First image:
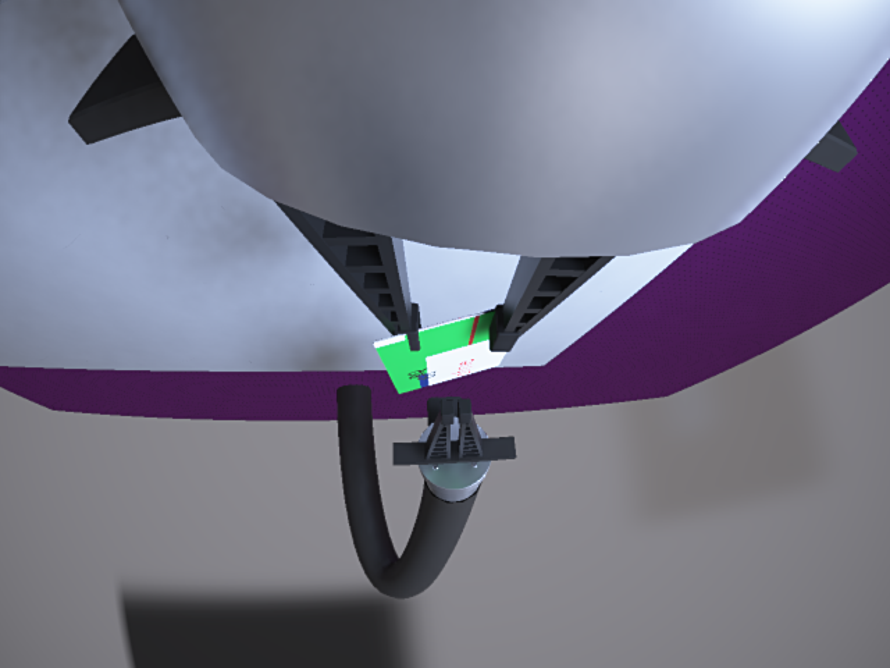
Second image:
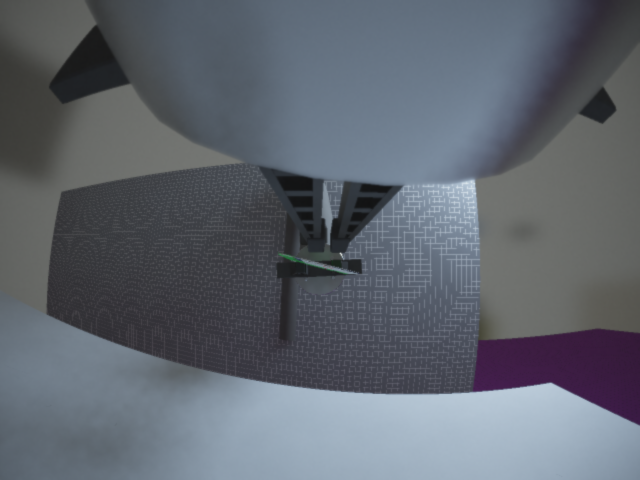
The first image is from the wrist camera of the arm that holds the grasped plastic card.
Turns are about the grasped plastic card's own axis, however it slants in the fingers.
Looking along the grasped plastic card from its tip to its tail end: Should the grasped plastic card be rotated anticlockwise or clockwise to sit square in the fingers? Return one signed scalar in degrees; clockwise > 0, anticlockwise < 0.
-17
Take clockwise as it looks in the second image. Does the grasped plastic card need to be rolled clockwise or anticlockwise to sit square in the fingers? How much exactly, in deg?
17° anticlockwise
